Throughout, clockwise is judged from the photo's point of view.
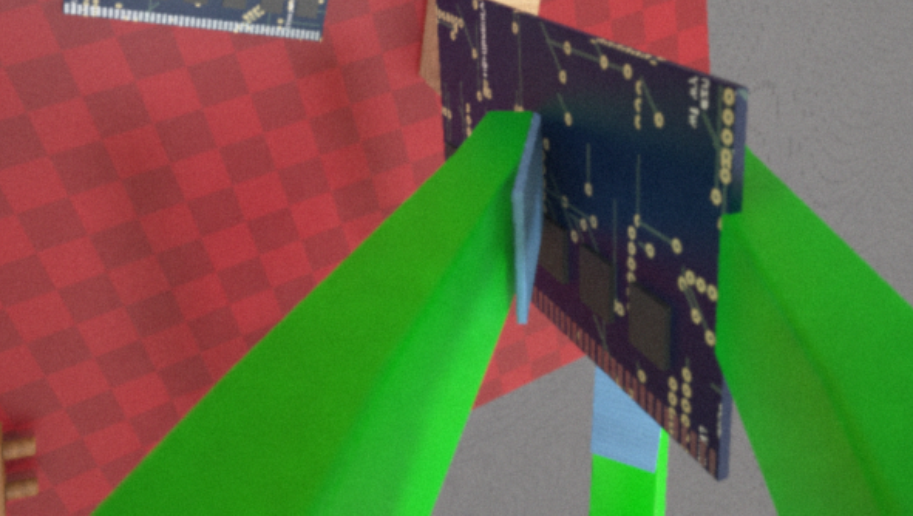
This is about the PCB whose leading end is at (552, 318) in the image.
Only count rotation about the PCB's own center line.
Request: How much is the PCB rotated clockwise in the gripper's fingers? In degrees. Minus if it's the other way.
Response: -30
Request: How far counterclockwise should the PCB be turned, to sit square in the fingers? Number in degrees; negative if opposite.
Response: -30
